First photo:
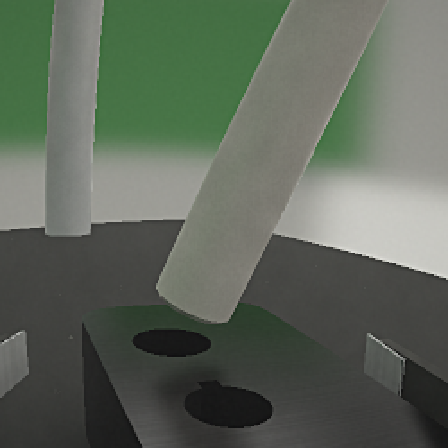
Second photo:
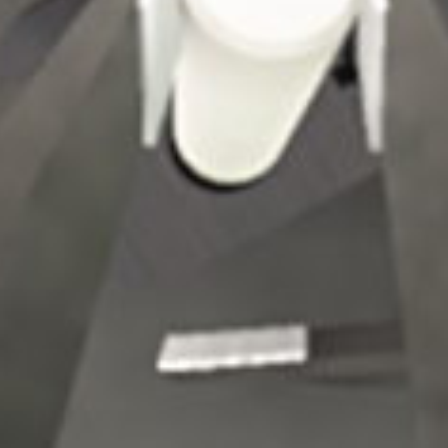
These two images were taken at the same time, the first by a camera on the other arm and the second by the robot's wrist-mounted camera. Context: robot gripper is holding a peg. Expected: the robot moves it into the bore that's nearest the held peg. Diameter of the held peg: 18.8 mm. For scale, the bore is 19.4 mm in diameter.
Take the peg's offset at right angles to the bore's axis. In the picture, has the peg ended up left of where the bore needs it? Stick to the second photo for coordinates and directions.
No
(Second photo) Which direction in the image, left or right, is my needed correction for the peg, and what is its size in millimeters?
Left, 1.0 mm
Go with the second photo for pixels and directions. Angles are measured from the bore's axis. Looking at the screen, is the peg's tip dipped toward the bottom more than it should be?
Yes
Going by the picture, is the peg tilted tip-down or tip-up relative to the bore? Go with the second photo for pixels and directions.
tip-down
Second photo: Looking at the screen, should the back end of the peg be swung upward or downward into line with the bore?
downward
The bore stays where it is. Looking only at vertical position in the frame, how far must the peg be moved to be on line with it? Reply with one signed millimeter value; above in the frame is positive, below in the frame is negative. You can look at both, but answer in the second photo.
-4.3 mm
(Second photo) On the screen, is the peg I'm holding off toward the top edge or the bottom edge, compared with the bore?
top
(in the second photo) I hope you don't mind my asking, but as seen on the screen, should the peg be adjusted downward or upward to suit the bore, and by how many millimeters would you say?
Downward, 4.3 mm
